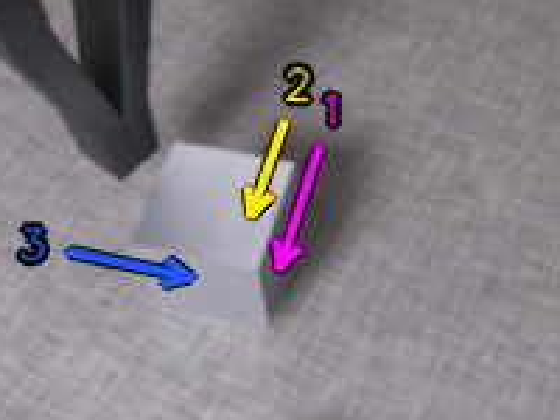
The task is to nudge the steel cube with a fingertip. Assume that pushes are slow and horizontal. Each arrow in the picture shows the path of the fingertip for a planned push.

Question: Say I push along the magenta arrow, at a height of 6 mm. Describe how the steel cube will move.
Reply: It slides, and turns clockwise by about 50° (seen from above).
